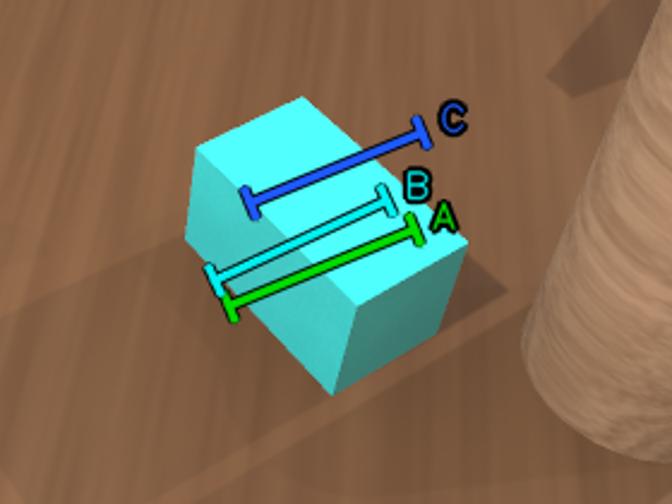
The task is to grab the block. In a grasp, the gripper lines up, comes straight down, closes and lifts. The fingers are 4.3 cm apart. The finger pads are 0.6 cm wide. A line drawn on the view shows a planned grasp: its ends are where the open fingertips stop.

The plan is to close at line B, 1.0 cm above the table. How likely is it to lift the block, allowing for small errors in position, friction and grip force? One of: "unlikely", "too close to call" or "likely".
likely
